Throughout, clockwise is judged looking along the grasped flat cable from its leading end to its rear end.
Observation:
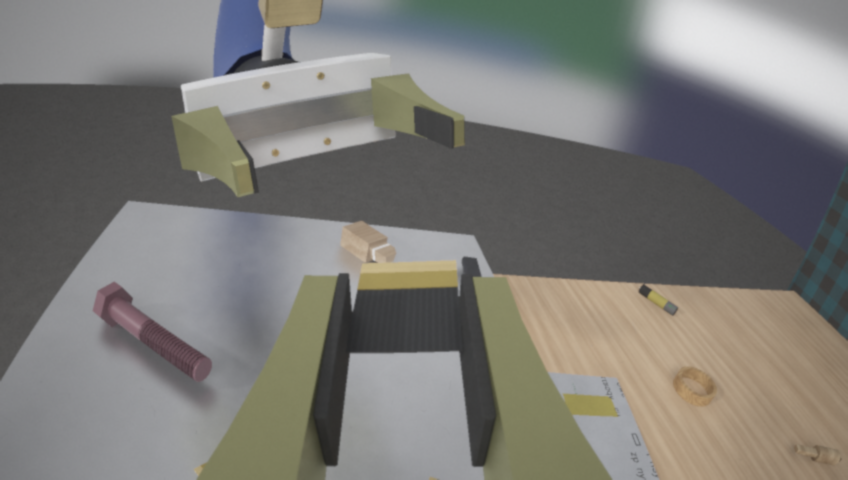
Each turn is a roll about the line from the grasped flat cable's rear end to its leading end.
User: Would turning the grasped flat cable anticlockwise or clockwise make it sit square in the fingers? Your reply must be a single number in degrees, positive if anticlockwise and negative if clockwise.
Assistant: 5
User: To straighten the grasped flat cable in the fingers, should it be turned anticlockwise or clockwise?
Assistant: anticlockwise
